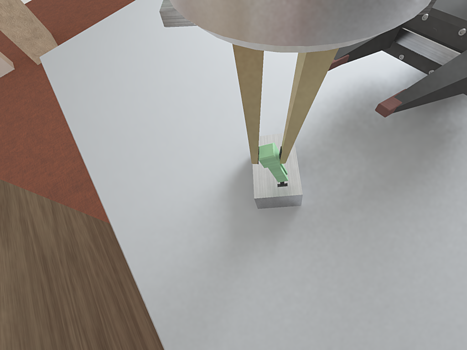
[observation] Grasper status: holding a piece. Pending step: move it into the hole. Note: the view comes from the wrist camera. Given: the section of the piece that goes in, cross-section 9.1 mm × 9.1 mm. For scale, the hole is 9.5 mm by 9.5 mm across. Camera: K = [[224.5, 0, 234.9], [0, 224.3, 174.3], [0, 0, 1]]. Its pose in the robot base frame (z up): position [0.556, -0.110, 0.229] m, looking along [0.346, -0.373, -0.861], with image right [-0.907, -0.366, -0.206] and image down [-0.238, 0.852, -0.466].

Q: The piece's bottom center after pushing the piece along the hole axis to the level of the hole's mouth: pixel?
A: (283, 184)
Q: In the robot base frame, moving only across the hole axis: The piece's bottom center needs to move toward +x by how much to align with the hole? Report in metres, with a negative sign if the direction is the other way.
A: 0.0017
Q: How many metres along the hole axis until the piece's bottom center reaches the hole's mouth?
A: 0.0147 m
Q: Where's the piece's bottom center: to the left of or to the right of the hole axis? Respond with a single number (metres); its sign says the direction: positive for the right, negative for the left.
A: 0.0010
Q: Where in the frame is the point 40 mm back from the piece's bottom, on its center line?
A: (268, 154)
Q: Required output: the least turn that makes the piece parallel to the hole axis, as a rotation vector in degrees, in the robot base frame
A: [5, -13, 0]
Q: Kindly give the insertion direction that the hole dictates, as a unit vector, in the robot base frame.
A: [0.00, 0.00, -1.00]
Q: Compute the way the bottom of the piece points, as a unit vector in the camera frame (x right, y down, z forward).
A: [0.44, 0.43, 0.79]
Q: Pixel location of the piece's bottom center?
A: (282, 177)
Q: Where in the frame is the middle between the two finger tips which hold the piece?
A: (268, 162)
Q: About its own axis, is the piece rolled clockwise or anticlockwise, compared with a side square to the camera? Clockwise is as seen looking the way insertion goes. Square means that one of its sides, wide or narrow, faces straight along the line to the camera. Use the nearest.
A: clockwise
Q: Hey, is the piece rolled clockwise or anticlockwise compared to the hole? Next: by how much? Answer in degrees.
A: Unclear from this view: probably between 5 deg clockwise and 23 deg anticlockwise. I'd look again from closer, or from another side.
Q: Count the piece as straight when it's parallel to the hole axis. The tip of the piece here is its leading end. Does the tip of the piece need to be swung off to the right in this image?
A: No.
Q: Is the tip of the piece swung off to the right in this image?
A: Yes.
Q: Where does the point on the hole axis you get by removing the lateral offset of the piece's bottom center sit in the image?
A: (281, 174)
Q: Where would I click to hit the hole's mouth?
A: (282, 182)
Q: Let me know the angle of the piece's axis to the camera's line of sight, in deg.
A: 30 deg
